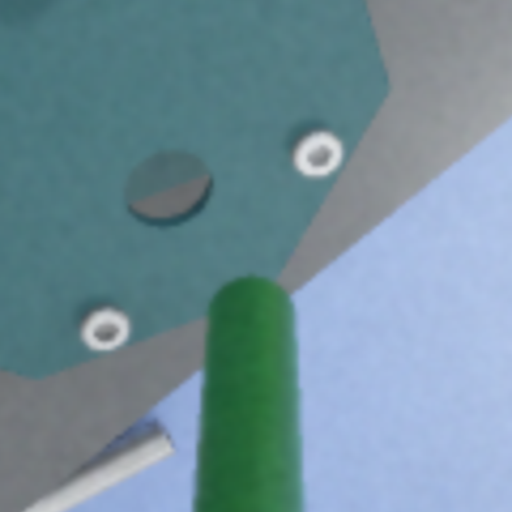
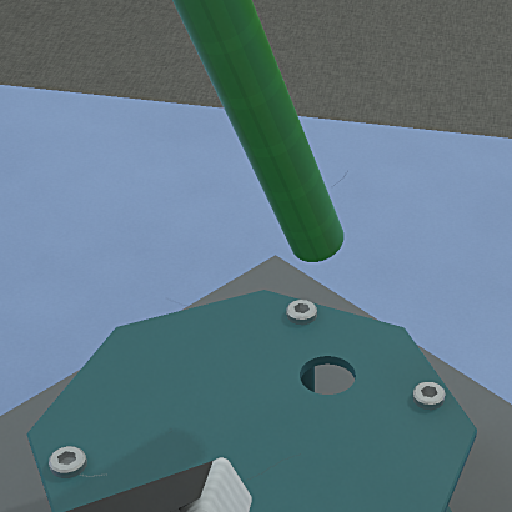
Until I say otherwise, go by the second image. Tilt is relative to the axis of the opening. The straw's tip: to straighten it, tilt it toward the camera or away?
Toward, by 15°.
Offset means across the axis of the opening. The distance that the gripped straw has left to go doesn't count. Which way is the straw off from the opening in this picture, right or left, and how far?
Left, 1.8 mm
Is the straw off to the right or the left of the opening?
It's off to the left.
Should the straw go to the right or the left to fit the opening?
It should go to the right.
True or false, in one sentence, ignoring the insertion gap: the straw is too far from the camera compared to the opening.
True, it is too far from the camera.
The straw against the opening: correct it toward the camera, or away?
toward the camera
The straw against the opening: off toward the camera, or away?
away
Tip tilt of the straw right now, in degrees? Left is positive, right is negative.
-15°
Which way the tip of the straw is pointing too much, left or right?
It points too much to the right.
